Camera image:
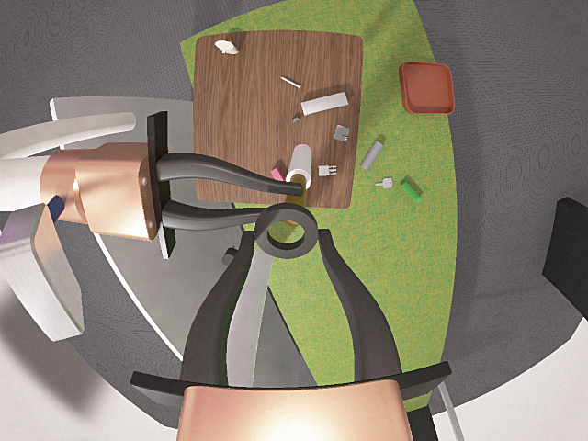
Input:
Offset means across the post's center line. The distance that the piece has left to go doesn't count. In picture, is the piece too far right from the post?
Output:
No

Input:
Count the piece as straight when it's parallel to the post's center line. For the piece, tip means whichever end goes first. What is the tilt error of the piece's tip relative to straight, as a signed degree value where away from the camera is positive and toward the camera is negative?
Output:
-3°

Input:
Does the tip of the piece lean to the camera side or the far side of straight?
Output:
It leans to the camera side, by 3°.

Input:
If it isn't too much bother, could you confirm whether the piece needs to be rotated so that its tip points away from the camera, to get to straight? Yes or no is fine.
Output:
Yes

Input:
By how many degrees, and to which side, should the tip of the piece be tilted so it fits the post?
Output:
4° to the right

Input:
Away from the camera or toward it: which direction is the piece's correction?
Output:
Toward the camera.
